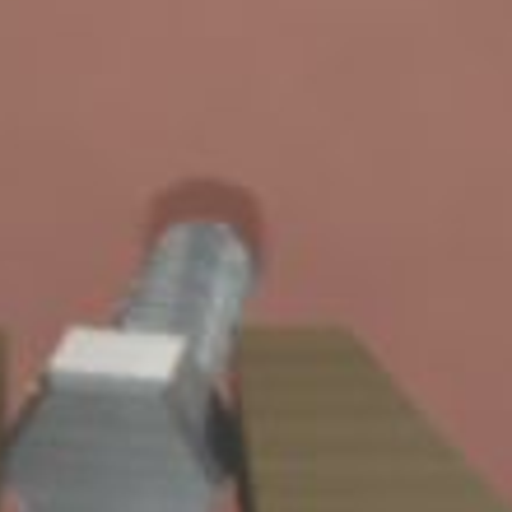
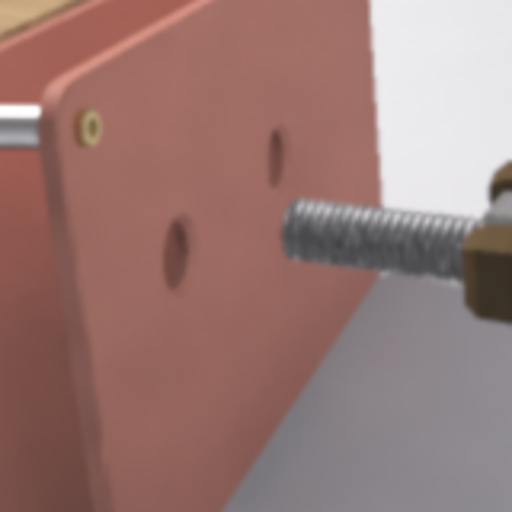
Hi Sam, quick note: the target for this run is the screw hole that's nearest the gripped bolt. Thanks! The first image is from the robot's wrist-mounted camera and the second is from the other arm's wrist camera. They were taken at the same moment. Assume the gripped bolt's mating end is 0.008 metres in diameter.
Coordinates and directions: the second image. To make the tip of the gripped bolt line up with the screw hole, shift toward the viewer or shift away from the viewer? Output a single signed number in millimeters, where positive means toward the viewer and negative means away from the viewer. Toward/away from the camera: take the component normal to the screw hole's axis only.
-1.9
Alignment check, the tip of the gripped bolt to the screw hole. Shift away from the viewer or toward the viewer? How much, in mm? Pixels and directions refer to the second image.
away, 1.9 mm
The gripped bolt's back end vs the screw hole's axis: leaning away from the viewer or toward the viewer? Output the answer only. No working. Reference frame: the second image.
toward
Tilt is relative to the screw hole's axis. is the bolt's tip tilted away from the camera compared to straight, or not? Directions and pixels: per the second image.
yes
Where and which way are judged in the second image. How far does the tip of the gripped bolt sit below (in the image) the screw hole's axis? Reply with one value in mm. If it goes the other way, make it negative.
-4.1
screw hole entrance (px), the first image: (203, 242)
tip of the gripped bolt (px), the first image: (202, 266)
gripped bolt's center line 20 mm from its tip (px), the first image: (147, 384)
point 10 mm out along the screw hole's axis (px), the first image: (203, 291)
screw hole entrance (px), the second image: (180, 255)
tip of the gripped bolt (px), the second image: (294, 229)
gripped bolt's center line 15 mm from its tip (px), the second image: (406, 242)
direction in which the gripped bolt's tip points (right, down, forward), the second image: [-0.83, -0.10, 0.55]
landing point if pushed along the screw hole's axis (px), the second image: (176, 223)
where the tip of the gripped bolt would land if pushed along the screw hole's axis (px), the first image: (203, 188)
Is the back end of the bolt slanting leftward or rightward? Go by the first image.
It slants leftward.
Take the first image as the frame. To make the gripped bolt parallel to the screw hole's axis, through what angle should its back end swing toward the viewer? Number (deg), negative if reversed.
0
